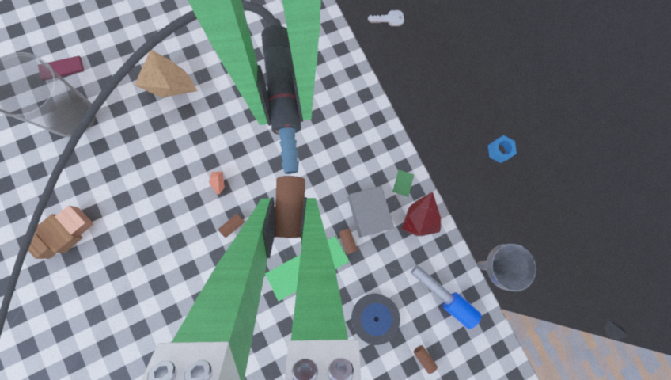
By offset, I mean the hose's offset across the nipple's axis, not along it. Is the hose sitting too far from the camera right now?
No

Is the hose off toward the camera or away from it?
toward

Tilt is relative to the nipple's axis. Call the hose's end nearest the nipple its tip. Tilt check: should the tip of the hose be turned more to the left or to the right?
left

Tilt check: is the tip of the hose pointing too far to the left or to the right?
right
